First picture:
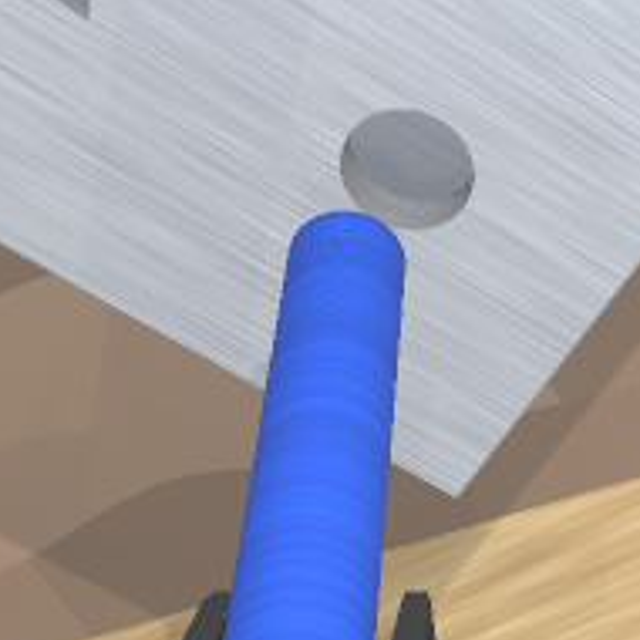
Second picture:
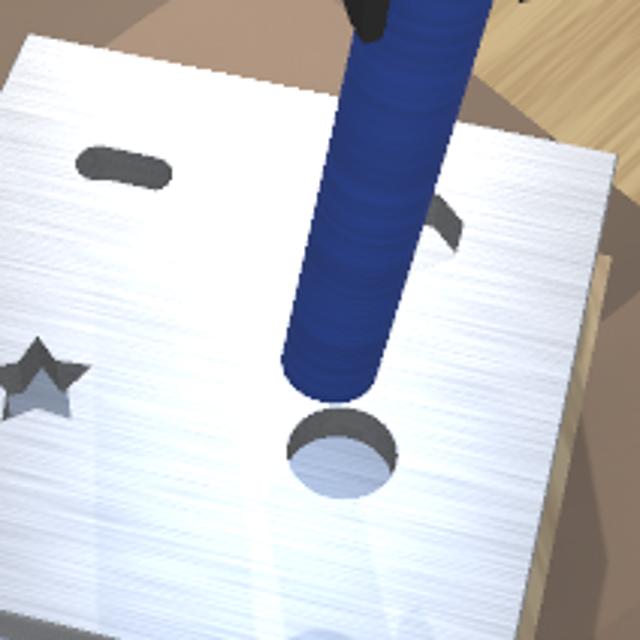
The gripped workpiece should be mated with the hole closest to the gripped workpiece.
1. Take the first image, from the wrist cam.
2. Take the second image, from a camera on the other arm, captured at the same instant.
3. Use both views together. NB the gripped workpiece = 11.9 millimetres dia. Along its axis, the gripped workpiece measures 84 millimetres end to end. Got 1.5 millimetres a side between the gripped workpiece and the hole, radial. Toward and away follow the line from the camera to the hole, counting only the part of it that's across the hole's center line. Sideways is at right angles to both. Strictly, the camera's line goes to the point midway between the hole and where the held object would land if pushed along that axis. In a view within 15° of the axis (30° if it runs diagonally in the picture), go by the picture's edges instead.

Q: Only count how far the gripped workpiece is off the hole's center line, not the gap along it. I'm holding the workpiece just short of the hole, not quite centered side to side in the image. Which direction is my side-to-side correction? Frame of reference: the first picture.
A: Rightward.
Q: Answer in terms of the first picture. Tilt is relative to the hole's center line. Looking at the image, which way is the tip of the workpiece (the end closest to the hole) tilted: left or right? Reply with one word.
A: left
